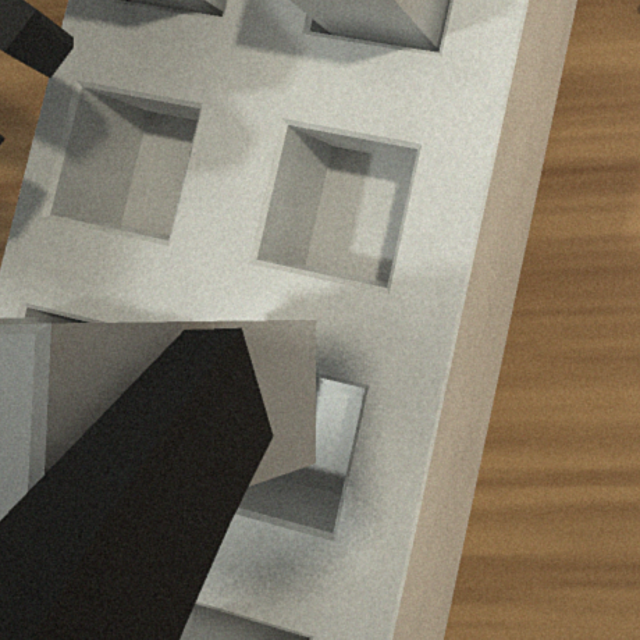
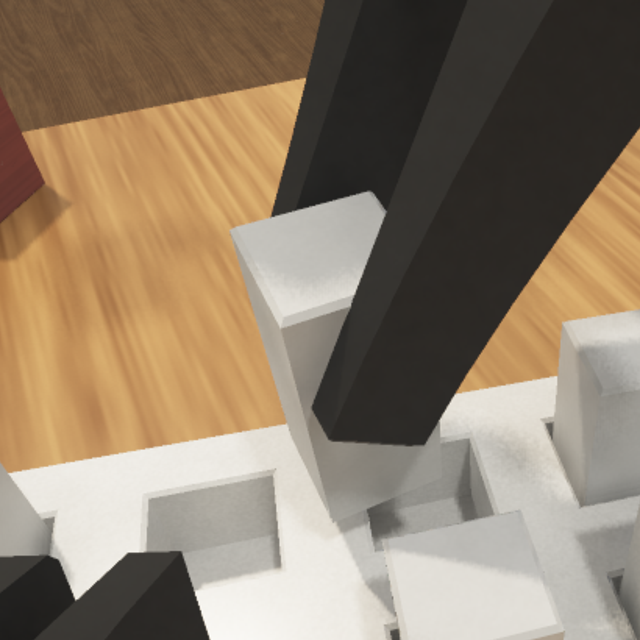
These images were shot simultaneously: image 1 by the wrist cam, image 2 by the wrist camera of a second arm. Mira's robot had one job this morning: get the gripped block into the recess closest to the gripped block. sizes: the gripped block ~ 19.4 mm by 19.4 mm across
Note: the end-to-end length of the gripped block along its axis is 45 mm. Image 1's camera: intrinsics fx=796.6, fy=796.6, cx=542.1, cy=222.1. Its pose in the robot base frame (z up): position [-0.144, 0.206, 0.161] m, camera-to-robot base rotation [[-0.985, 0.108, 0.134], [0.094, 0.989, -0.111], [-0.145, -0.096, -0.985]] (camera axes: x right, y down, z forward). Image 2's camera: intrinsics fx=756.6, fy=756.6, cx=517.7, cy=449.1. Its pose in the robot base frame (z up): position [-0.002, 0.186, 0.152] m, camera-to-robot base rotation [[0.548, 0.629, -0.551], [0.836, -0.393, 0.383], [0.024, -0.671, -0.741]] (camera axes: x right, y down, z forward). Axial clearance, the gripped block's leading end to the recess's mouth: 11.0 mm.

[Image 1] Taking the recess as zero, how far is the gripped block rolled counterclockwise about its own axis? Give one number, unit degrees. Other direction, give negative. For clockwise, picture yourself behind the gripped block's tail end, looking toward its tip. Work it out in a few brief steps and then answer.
Across its tip, its midline runs from [256, 455] to [258, 327]
Matched to the recess, that would run from [243, 453] to [271, 328]
So it's rolled about 14° counterclockwise
So: 14
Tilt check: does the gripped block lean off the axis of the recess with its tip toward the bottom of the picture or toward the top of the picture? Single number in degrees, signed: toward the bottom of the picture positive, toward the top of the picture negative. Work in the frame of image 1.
3
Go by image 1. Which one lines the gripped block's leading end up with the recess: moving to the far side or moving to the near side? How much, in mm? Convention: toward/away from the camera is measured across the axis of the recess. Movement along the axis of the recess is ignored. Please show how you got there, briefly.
Image 1: tip at [257, 390], recess at [280, 444]
Image 2: tip at [366, 459], recess at [424, 488]
Let g be the gap along the axis, d the offset away from image 1's camera, and s the offset downward in image 1
s ≈ -8.5 mm
In image 1 it looks 0.8 mm out along the axis: 0.47 g + 0.88 d + 0.06 s = 0.8
In image 2 it looks 6.0 mm out along the axis: 0.64 g - 0.63 d + 0.45 s = 6.0
Solving: g = 11.0 mm, d = -4.4 mm
So: 4.4 mm to the far side
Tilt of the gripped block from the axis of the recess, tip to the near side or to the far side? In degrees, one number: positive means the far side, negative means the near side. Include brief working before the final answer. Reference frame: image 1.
Tip at [257, 390]
30 mm back along its center line: [87, 417]
If it were straight, that would be at [113, 422]
The difference has a component of 26.5 px to the far side
At about 8.86 px/mm, that's 26.5 / 8.86 = 3.0 mm
Its tail end leans asin(3.0 / 30) = 6° that way, so its tip points to the near side
So: -6
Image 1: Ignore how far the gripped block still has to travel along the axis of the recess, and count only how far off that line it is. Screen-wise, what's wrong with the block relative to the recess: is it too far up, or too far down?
It's too far up on the screen.
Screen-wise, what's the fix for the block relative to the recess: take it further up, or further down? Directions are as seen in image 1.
Take it further down on the screen.
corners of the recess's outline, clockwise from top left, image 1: [231, 357], [363, 389], [330, 534], [198, 498]
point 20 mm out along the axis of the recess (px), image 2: [416, 412]
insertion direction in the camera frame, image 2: [-0.02, 0.67, 0.74]
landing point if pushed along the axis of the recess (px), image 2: [373, 499]
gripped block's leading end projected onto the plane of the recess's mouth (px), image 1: [292, 382]
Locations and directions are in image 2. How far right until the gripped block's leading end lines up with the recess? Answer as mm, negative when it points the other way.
9.5
